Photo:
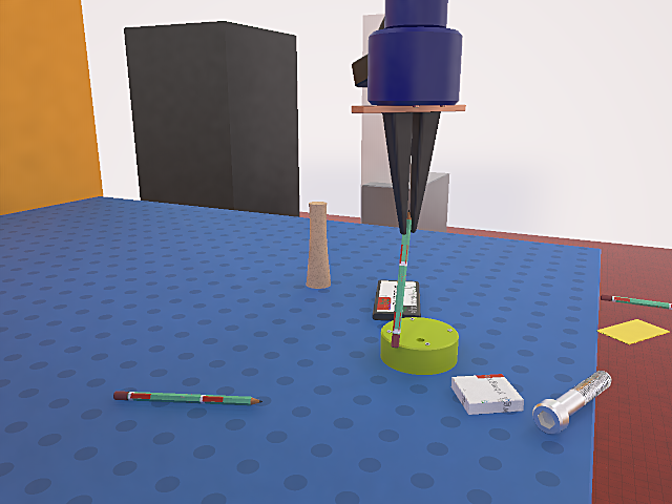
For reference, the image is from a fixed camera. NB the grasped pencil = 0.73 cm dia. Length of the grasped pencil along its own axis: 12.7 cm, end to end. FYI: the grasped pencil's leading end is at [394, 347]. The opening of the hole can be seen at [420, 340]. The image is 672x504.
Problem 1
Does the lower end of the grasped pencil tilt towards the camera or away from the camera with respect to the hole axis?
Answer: Towards

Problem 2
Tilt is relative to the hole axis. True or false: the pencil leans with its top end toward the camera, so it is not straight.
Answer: False

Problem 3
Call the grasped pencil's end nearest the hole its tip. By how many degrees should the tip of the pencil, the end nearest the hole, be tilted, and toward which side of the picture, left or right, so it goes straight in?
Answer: 4° to the right

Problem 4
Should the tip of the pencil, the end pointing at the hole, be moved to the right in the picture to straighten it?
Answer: Yes

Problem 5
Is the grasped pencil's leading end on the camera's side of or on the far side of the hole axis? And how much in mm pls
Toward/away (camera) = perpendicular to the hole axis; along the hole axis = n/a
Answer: Unclear from this view: probably between 29.0 mm to the camera's side and 19.0 mm to the camera's side. I'd look again from closer, or from another side.
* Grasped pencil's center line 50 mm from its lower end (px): [400, 292]
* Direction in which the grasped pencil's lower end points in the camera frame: [-0.11, 0.99, -0.03]
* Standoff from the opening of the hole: 1.0 mm
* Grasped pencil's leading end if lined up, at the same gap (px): [420, 339]
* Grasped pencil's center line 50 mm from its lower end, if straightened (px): [396, 296]
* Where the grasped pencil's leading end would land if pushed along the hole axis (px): [394, 348]
